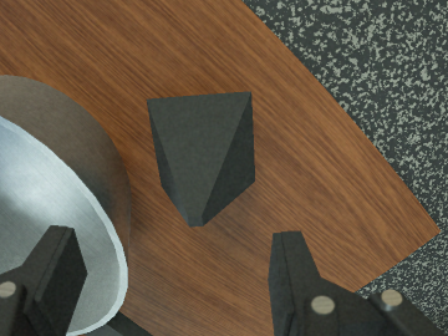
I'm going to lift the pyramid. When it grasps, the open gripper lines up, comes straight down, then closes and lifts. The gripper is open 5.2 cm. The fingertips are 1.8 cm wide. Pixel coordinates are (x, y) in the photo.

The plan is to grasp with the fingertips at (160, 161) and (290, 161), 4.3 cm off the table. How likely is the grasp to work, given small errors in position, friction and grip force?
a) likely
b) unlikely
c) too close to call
a
